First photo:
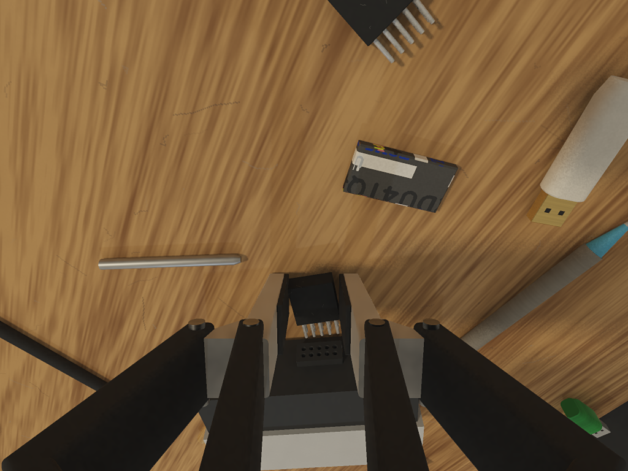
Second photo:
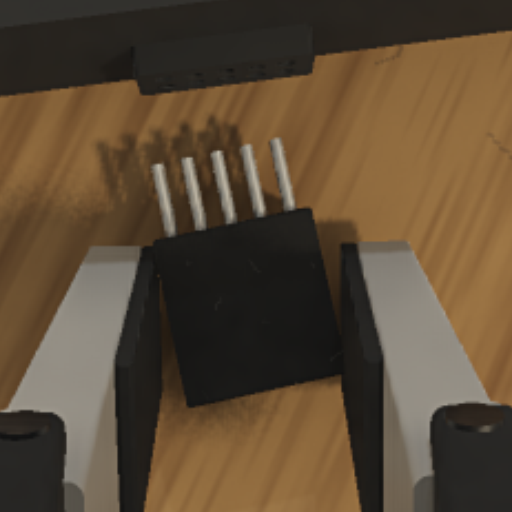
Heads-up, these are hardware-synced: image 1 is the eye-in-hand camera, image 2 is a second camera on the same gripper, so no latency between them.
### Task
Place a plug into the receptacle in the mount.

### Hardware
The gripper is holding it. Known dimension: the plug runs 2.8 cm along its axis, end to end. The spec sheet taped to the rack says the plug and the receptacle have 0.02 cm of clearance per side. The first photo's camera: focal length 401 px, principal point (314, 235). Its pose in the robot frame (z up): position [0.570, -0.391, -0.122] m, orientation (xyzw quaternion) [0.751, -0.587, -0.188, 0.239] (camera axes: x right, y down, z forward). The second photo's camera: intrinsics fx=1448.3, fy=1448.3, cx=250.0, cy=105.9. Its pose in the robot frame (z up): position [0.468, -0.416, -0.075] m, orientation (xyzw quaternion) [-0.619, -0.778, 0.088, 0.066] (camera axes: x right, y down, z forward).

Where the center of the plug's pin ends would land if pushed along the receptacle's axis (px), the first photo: (324, 344)
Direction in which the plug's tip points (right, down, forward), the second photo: [-0.21, -0.97, 0.07]
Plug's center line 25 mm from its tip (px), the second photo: (261, 364)
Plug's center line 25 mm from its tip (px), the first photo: (310, 285)
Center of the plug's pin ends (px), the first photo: (322, 332)
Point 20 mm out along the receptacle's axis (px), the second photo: (248, 246)
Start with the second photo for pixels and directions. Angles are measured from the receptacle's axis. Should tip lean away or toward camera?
away
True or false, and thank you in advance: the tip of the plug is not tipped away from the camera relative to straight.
True
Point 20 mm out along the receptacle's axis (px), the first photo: (314, 320)
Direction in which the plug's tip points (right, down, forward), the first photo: [0.19, 0.87, 0.44]
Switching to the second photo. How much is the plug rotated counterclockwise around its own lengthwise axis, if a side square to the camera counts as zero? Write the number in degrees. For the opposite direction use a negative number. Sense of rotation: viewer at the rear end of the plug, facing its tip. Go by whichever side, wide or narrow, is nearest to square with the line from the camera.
0
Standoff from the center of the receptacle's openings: 8.2 mm
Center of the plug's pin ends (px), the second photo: (216, 152)
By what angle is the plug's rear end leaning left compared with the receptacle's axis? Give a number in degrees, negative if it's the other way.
-5
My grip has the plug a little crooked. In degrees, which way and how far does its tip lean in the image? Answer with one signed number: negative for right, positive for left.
5°
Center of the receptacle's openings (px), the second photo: (226, 75)
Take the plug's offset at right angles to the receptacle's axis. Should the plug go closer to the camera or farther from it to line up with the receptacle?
Closer
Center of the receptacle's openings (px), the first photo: (319, 350)
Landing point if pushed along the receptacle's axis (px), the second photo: (207, 84)
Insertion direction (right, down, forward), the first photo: [0.11, 0.81, 0.58]
